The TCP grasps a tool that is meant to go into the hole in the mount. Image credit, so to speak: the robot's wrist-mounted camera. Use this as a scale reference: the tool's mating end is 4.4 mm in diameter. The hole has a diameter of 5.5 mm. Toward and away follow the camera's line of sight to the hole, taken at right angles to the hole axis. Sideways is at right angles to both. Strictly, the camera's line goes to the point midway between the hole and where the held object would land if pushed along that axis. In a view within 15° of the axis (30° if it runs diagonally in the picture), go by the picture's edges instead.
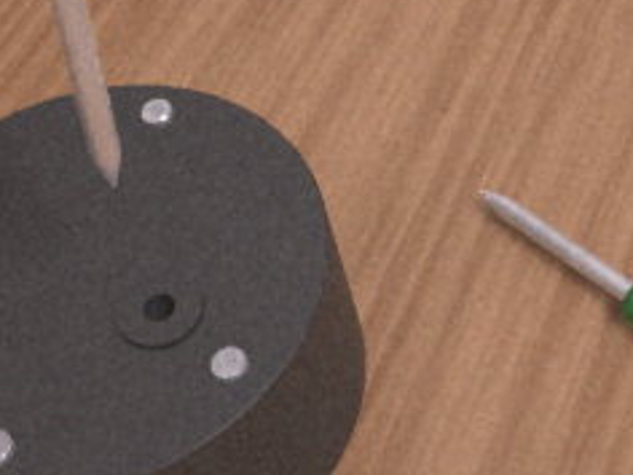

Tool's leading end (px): x=114, y=186
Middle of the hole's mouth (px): x=159, y=307
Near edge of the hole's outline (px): x=165, y=319
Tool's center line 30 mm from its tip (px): x=73, y=22
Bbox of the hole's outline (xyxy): [142, 293, 175, 321]
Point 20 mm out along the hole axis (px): x=123, y=238
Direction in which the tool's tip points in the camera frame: [-0.02, 0.73, 0.68]
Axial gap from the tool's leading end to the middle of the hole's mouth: 32.7 mm
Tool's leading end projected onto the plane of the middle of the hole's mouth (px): x=173, y=304
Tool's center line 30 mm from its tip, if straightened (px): x=44, y=46

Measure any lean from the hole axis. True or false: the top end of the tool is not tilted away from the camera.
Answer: False

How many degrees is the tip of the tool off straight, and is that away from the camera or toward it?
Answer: 5°, toward the camera

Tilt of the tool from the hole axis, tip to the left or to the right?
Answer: Left

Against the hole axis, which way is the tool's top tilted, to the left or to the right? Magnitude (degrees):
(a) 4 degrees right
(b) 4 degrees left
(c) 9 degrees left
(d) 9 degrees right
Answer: d
